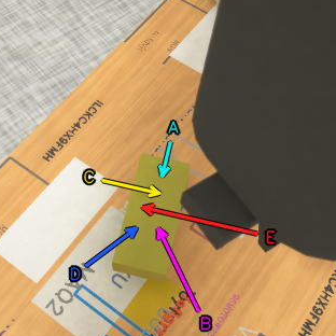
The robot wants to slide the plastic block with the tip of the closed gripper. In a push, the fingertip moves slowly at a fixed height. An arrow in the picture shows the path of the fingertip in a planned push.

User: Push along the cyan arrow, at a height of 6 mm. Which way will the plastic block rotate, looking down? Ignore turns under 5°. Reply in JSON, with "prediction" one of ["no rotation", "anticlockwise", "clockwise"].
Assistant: {"prediction": "no rotation"}
